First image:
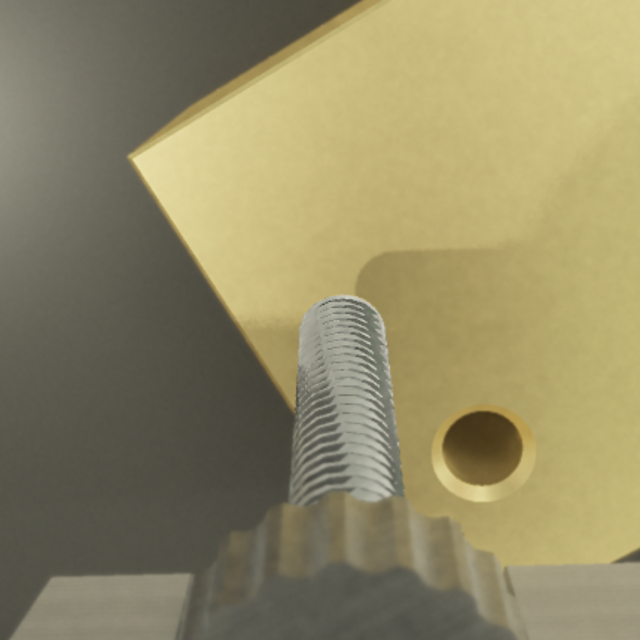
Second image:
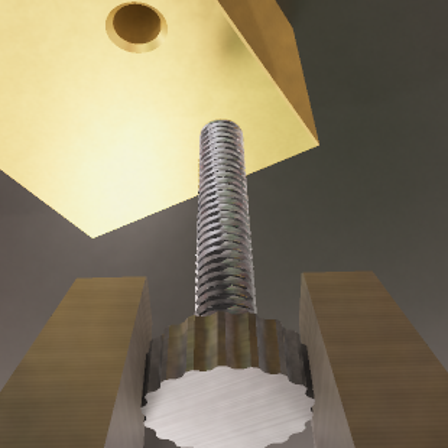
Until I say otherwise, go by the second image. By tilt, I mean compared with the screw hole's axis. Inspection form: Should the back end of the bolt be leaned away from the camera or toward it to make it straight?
The back end should be leaned 6° away from the camera.

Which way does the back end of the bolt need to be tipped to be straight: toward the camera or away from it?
The back end needs to be tipped away from the camera.

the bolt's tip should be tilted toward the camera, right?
yes

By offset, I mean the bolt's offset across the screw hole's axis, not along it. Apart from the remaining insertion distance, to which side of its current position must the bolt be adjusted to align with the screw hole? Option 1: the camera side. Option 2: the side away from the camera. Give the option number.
1

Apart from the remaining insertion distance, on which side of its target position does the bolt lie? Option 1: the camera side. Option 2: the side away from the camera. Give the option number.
2

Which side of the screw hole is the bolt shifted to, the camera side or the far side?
The far side, 11 mm.

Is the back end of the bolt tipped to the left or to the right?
left

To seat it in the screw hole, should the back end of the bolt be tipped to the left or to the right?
right

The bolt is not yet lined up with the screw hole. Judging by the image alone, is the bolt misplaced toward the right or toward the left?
Toward the right
